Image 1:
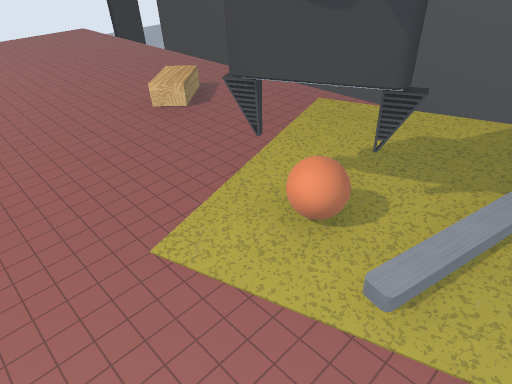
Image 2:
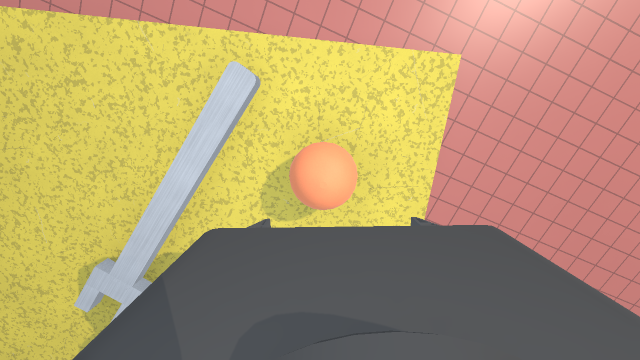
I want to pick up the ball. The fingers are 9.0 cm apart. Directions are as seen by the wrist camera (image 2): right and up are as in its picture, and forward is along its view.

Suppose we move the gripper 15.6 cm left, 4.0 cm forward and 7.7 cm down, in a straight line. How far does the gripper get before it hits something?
All the way

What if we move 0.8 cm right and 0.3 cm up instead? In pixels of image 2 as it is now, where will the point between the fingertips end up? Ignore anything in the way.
(352, 217)

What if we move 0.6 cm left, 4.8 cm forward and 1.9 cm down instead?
(328, 234)
